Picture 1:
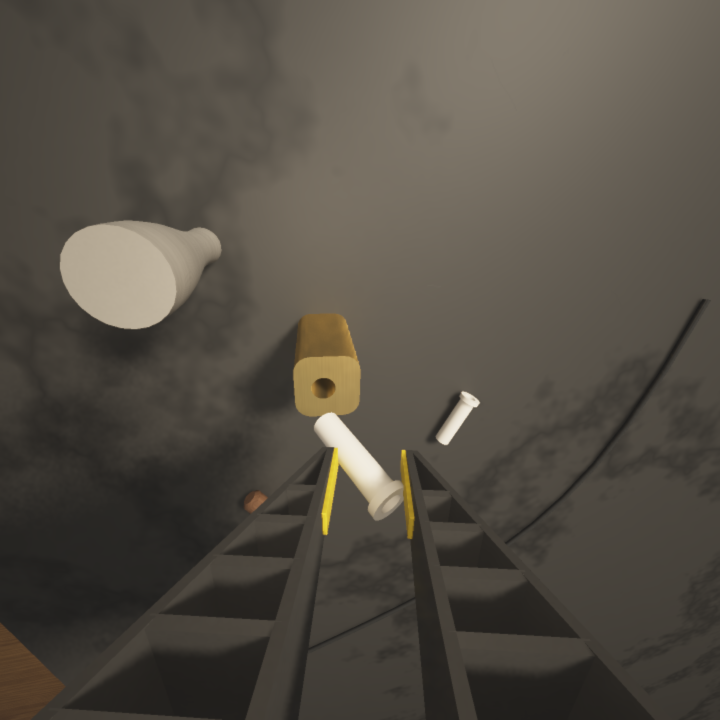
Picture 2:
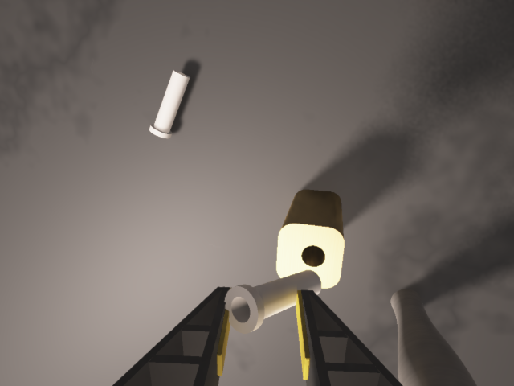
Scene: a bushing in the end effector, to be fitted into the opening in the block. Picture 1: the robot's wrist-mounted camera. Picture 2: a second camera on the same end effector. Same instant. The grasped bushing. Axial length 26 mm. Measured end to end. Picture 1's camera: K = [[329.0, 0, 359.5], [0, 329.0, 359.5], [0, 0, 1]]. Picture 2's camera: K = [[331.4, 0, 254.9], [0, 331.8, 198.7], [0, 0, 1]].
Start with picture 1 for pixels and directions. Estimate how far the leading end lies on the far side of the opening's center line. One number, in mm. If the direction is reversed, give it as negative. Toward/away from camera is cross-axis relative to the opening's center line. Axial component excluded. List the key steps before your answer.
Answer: Picture 1: leading end at (325, 423), opening at (323, 388)
Picture 2: leading end at (310, 282), opening at (313, 256)
Let g be the gap along the axis, d the offset away from picture 1's camera, and s the offset to the right in picture 1
s ≈ -0.2 mm
In picture 1 it looks 9.0 mm out along the axis: 0.5 g + 0.86 d = 9.0
In picture 2 it looks 6.9 mm out along the axis: 0.44 g - 0.9 d + 0.07 s = 6.9
Solving: g = 17.0 mm, d = 0.6 mm
=> +0.6
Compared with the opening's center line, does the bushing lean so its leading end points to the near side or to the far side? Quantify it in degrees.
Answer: near side, 14°
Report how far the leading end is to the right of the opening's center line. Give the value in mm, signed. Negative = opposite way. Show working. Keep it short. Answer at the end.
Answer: Leading end at (325, 423), opening at (323, 388)
Gap along the axis ≈ 16.9 mm
Pushed straight in, it lands at (323, 390)
Its miss has a component of 0.5 px left
Scale that way ≈ 3.3 px/mm
Offset = 0.5 / 3.3 = 0.2 mm
=> -0.2
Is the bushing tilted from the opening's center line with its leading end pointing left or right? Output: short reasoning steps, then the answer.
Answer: Leading end at (325, 423)
20 mm back along its center line: (372, 481)
If it were straight, that would be at (329, 481)
The difference has a component of 44.1 px right
At about 4.68 px/mm, that's 44.1 / 4.68 = 9.4 mm
Its back end leans asin(9.4 / 20) = 28° that way, so its leading end points left
=> left
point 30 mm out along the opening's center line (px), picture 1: (328, 456)
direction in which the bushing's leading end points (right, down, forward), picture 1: [-0.59, -0.52, 0.62]
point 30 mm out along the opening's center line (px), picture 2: (305, 315)
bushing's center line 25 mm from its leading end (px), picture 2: (245, 307)
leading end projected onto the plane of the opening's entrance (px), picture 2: (313, 254)
